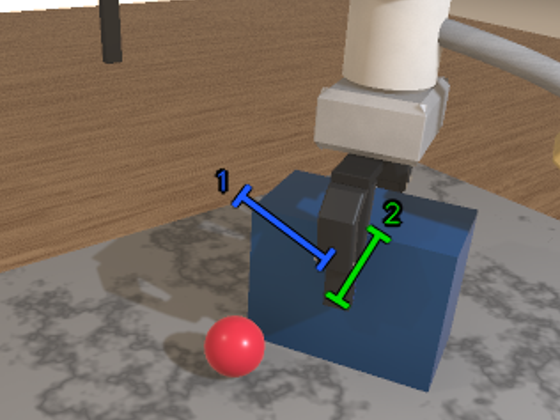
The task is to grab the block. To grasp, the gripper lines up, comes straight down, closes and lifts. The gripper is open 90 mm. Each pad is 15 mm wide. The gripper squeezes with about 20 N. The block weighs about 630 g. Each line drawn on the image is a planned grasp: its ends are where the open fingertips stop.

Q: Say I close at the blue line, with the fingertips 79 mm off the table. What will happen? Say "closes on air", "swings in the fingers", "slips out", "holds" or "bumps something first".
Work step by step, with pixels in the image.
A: Open fingertips: [241, 195] and [326, 259]
Way in: clear.
The fingers overlap it by 12 mm from their tips.
They meet a corner or a slope.
That's too steep for friction to hold.
Answer: slips out
